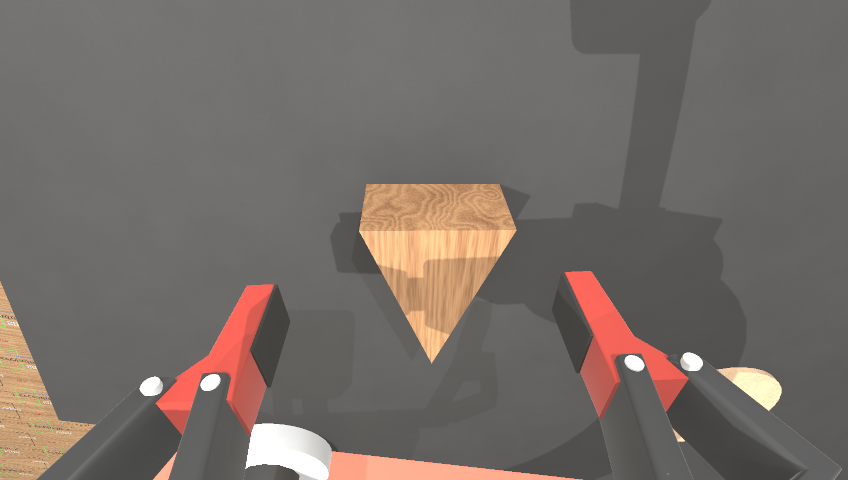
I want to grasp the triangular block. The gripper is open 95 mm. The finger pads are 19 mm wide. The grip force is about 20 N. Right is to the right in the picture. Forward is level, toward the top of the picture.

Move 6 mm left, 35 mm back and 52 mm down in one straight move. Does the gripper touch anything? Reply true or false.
false
